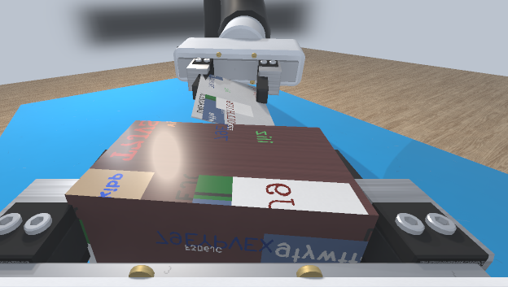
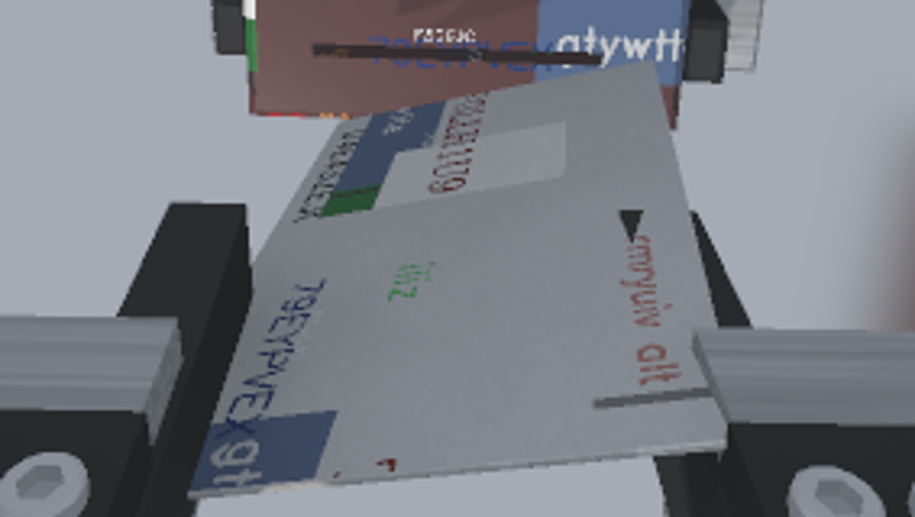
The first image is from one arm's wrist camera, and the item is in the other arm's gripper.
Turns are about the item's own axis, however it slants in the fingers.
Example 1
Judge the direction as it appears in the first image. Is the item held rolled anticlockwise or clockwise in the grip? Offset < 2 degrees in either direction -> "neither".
Clockwise
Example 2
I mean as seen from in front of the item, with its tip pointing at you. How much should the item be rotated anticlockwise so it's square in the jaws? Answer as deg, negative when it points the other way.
16
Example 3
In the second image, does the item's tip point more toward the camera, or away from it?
Away
